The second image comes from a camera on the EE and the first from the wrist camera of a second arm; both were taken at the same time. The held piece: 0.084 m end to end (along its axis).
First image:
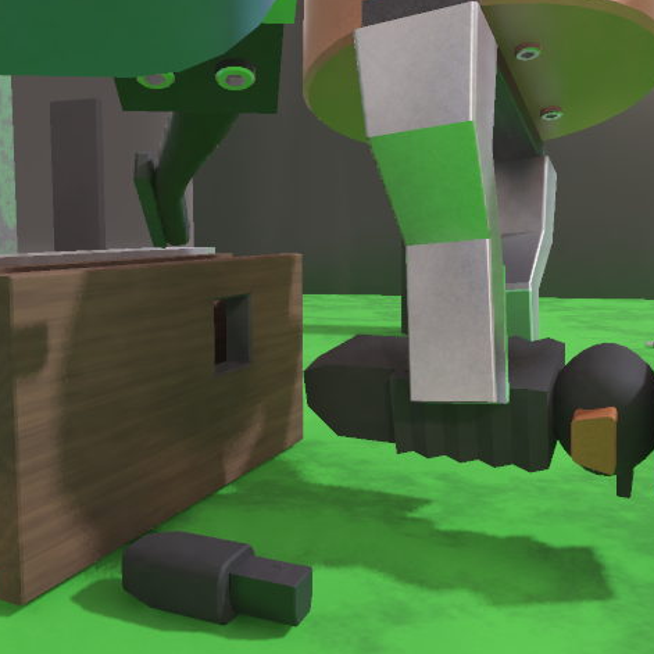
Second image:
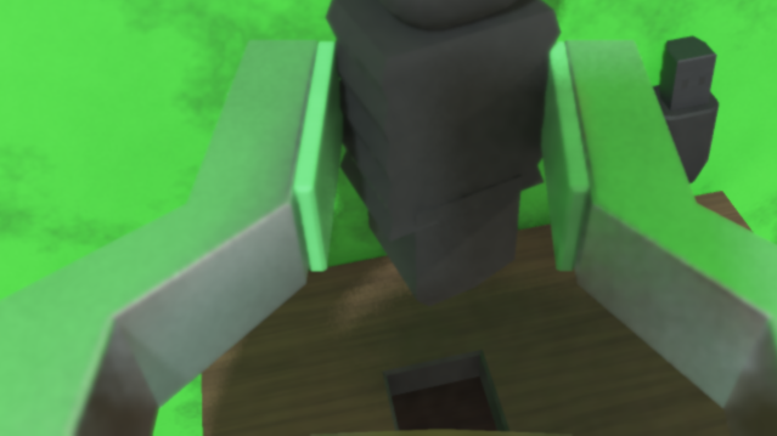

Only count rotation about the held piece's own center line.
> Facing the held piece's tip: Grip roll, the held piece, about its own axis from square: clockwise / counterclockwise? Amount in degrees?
clockwise, 28 degrees
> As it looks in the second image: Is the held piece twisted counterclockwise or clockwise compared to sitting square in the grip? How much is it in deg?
counterclockwise, 28 degrees
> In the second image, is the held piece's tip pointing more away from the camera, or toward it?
away
